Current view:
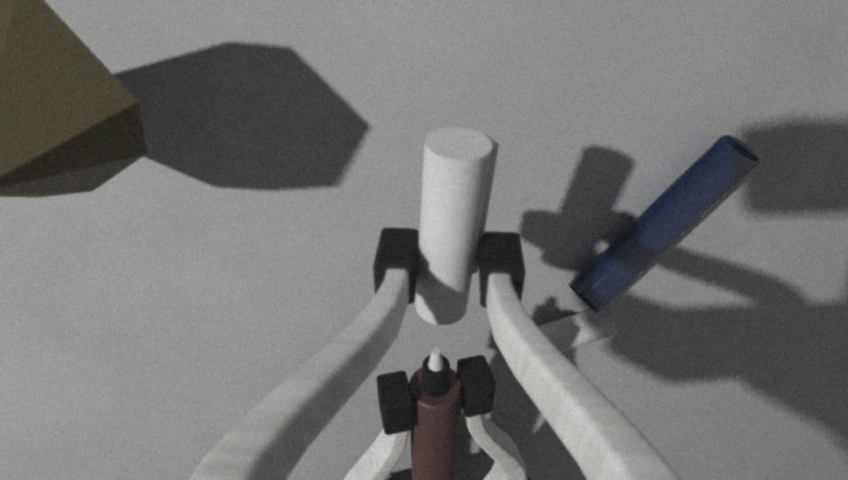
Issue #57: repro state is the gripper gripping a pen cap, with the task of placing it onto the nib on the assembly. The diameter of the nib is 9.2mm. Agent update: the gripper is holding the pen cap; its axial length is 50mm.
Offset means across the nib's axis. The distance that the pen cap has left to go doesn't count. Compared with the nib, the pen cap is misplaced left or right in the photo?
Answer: Right
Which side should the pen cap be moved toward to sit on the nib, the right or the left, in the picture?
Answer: left
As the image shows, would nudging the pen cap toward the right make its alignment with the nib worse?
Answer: Yes
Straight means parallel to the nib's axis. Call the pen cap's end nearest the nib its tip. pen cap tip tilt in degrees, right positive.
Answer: -3
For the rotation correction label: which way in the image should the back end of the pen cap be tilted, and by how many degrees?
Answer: Left, 3°
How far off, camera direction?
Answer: 1 mm too far from the camera.
